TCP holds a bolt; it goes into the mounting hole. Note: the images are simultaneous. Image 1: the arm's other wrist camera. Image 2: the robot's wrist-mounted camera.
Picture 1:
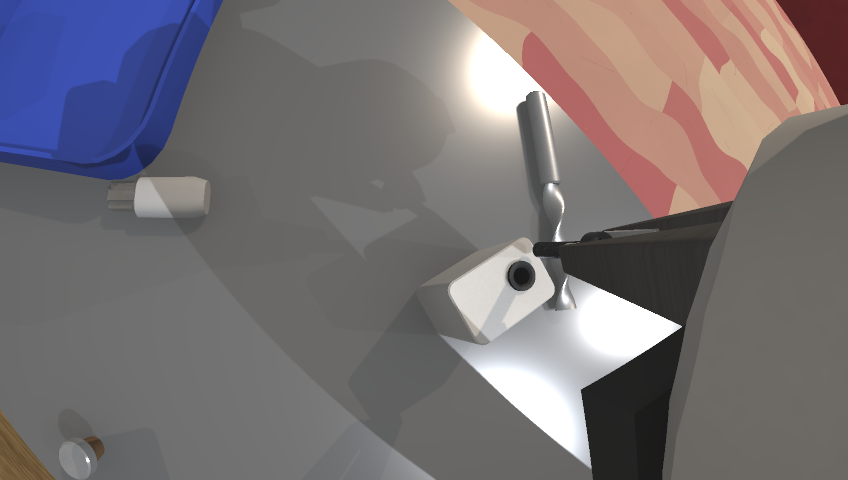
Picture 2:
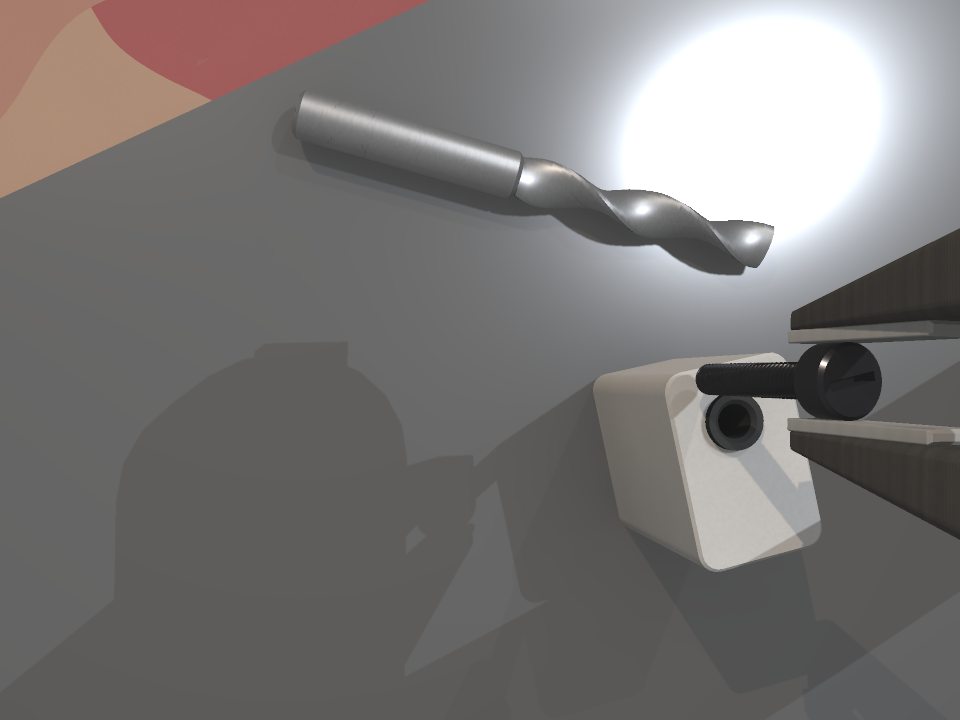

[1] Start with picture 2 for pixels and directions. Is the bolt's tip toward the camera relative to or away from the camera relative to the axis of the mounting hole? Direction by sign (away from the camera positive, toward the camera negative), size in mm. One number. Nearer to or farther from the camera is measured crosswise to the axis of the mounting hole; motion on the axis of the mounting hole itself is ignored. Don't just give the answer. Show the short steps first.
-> Picture 2: tip at (708, 379), mounting hole at (736, 421)
Picture 1: tip at (538, 249), mounting hole at (522, 275)
Let g be the gap along the axis, d the offset away from picture 2's camera, and s the offset downward in picture 2
s ≈ -7.7 mm
In picture 2 it looks -5.7 mm out along the axis: 0.46 g + 0.89 d + 0.05 s = -5.7
In picture 1 it looks -8.8 mm across the axis (down is positive): 0.99 d + 0.16 s = -8.8
Solving: g = 3.2 mm, d = -7.6 mm
=> -7.6
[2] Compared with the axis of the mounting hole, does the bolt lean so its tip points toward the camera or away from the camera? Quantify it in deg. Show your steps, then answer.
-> If it were straight, the bolt would be seen about 25° from end-on
It's seen about 33° from end-on
Its tail end leans 33 - 25 = 8° away from the camera, so its tip points toward the camera
=> toward, 8 deg
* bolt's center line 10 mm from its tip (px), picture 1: (553, 250)
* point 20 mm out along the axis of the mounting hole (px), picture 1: (551, 272)
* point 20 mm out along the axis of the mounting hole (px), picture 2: (793, 427)
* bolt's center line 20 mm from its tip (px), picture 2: (777, 380)
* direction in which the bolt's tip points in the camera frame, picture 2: [-0.29, 0.01, 0.96]
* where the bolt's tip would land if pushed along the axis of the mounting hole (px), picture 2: (700, 379)
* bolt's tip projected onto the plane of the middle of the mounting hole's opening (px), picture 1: (534, 250)
